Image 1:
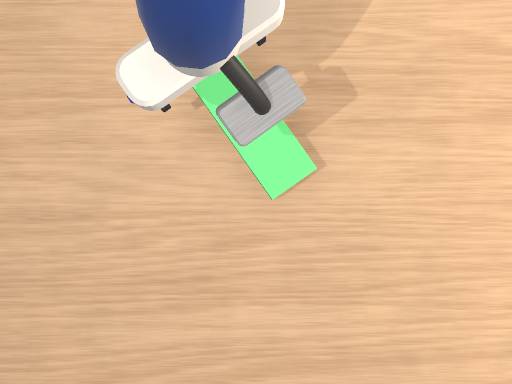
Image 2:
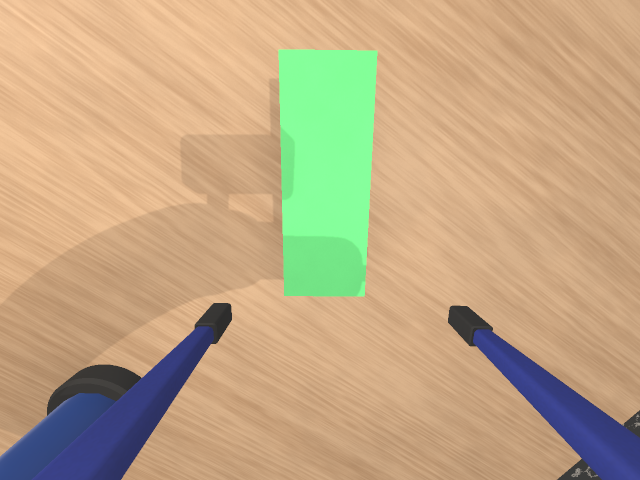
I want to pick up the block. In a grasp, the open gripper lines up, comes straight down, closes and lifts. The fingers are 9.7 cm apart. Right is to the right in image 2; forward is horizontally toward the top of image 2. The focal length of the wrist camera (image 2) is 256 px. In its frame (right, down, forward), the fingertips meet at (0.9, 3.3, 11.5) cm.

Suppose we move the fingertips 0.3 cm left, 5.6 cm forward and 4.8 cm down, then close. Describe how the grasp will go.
The fingers miss it, and close on air.

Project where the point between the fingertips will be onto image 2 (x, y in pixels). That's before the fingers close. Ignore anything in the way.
(329, 183)

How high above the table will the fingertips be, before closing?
5.6 cm

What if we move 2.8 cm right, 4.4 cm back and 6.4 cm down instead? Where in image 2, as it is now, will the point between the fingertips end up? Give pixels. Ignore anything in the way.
(370, 324)
